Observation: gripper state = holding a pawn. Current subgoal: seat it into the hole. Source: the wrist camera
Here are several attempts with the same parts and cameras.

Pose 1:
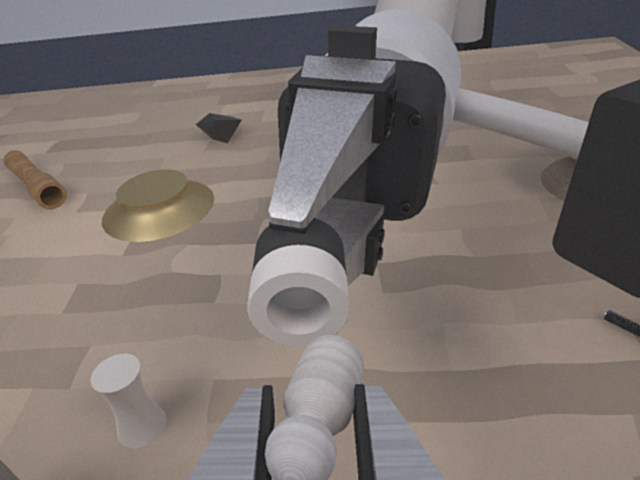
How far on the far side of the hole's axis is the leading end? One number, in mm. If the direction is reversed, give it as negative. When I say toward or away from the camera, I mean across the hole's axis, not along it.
3

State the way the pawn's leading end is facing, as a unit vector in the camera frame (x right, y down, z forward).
[0.24, -0.35, 0.90]

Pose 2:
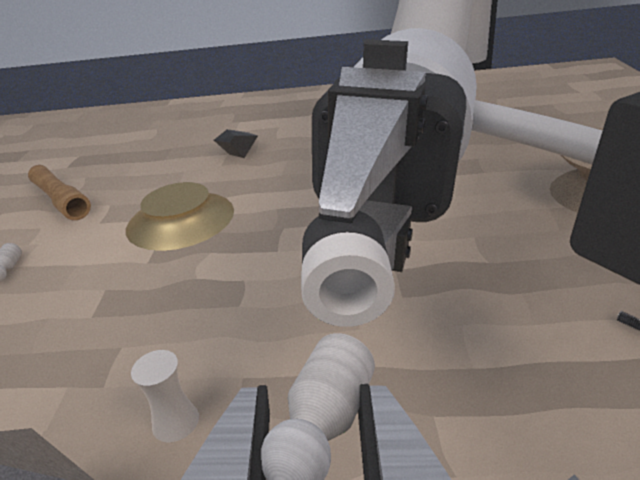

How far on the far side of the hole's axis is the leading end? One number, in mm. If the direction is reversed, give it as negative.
-2

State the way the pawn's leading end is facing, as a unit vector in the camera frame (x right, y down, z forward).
[0.37, -0.41, 0.83]

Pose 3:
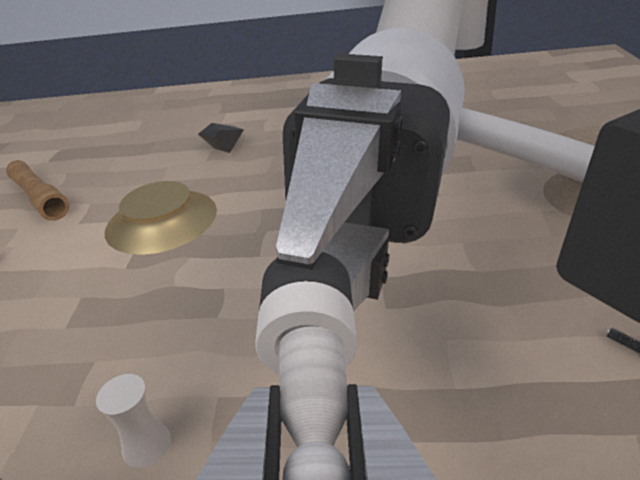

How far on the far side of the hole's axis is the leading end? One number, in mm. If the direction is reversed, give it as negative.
-10

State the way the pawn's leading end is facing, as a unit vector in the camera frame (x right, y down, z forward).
[-0.03, -0.72, 0.69]

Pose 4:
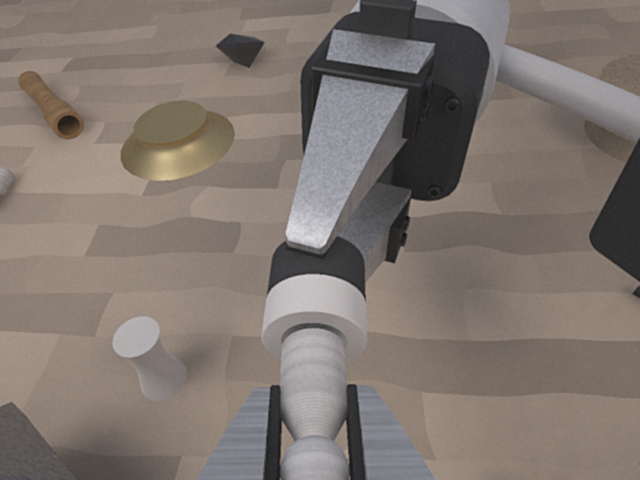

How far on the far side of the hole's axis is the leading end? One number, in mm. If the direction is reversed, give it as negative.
-5

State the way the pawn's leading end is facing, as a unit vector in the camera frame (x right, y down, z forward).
[-0.01, -0.61, 0.79]

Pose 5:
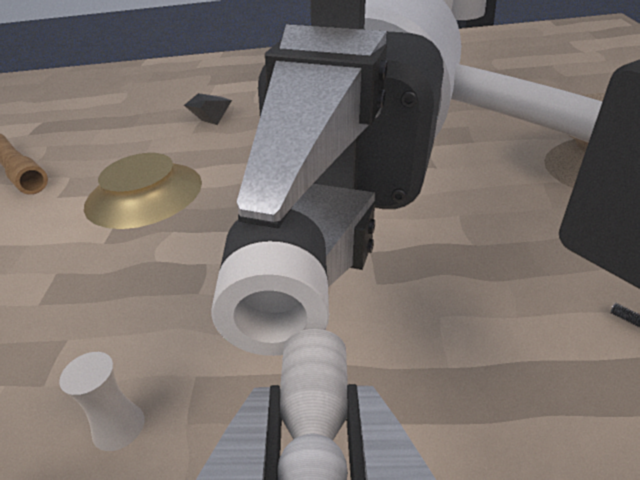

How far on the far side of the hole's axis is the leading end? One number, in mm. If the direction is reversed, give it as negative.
9

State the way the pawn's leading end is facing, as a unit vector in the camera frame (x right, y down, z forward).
[0.02, -0.59, 0.81]
